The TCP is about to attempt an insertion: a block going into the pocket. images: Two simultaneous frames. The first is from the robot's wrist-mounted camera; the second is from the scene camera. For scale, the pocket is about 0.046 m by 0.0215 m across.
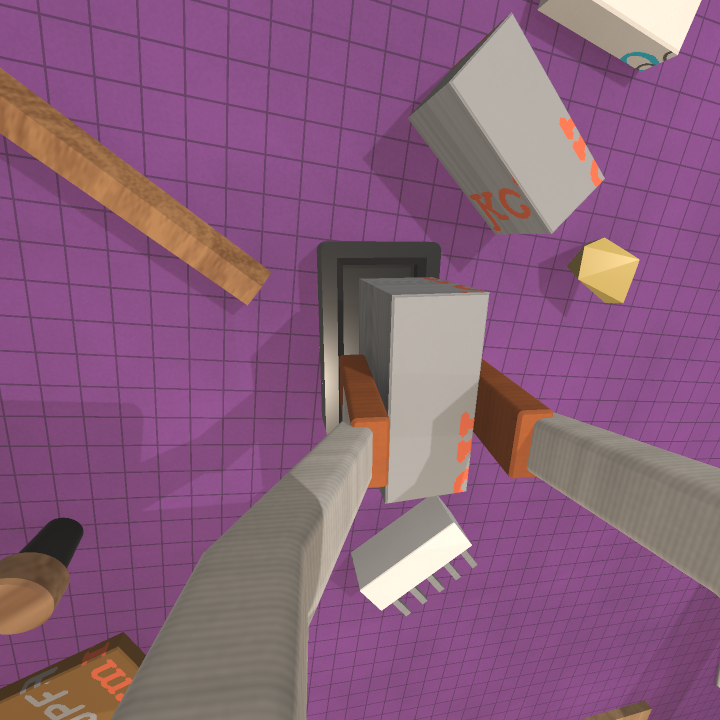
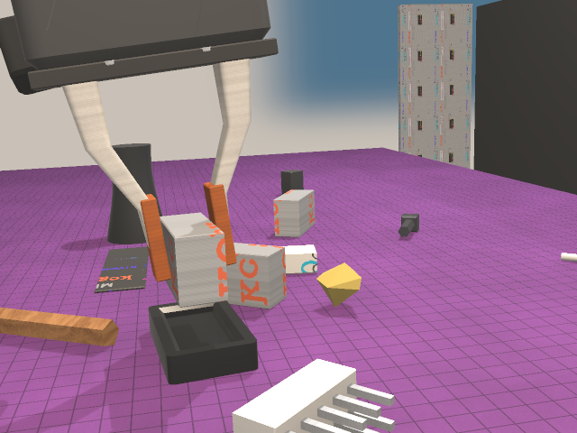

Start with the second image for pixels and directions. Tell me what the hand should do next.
It's lined up and straight, so guide it straight in.
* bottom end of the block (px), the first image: (392, 362)
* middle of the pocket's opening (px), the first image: (381, 345)
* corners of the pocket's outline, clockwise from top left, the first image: (344, 265), (420, 264), (411, 412), (345, 419)
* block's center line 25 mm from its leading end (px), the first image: (431, 403)
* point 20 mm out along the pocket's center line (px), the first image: (403, 368)
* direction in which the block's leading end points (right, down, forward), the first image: [-0.22, -0.31, 0.92]
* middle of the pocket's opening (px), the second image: (198, 322)
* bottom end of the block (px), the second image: (193, 288)
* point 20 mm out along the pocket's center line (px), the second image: (195, 274)
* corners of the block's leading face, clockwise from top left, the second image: (163, 277), (205, 271), (228, 301), (179, 308)
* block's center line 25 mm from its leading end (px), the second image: (189, 226)
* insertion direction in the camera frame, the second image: [0.04, 0.98, 0.19]
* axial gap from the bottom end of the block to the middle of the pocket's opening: 14.7 mm
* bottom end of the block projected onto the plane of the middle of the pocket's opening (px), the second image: (196, 323)
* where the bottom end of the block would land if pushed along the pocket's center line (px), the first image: (377, 346)

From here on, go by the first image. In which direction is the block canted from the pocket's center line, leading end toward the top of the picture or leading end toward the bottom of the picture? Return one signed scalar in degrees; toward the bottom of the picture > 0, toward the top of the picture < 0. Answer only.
0
